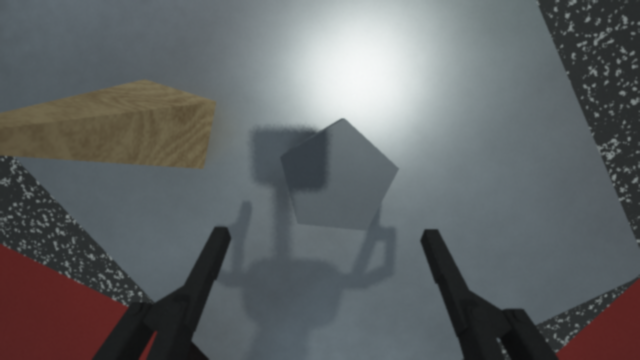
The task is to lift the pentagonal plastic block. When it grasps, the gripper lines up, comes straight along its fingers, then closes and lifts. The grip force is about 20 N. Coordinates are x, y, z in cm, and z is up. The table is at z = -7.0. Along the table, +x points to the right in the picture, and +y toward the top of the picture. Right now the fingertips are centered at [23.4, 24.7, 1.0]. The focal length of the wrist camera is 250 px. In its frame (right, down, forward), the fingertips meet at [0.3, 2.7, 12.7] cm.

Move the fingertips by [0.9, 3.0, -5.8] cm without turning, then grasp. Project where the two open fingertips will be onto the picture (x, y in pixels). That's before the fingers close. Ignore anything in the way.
[268, 156] and [408, 157]

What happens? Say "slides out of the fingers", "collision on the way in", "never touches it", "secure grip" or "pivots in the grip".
secure grip

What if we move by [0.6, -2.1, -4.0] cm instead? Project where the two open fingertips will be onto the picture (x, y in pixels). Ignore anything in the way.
[262, 234] and [406, 235]

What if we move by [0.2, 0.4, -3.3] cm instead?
[251, 203] and [406, 204]
